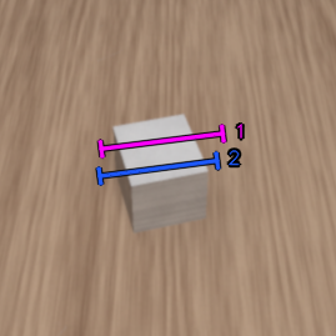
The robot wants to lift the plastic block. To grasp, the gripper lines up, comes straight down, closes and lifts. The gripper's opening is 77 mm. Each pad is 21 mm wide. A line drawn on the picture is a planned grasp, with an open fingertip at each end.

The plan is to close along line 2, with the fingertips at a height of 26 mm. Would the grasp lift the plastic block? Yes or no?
Yes
